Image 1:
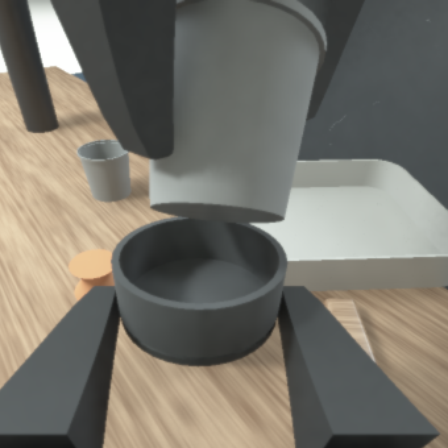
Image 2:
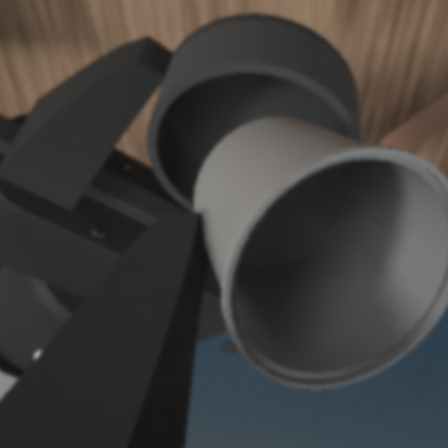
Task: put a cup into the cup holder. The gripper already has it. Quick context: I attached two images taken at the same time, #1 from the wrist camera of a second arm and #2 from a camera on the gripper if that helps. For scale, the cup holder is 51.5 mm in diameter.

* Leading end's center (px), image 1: (216, 214)
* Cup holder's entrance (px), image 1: (199, 253)
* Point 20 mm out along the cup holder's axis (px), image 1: (199, 192)
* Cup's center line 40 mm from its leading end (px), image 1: (231, 70)
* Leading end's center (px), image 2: (274, 197)
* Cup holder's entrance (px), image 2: (255, 159)
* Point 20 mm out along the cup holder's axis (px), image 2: (249, 213)
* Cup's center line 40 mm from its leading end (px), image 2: (344, 268)
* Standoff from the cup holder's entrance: 12.4 mm
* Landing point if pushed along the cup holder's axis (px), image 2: (276, 164)
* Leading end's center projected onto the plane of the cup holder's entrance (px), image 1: (215, 250)
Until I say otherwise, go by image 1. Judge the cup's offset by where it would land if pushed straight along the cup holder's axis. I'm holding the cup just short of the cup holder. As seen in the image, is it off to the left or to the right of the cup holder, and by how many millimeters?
To the right, 5.2 mm
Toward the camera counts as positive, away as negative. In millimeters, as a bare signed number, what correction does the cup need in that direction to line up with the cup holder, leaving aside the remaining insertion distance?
2.3
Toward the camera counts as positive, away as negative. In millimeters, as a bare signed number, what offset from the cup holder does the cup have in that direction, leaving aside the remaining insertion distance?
-2.3
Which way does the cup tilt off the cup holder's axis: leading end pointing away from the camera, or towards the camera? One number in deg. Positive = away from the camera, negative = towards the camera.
-31.7
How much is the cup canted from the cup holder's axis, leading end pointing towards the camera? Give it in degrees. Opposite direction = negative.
31.7
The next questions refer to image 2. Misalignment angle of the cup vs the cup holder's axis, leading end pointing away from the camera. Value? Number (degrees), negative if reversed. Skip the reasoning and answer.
24.8
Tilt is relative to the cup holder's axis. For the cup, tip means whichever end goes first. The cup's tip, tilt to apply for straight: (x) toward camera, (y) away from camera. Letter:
x
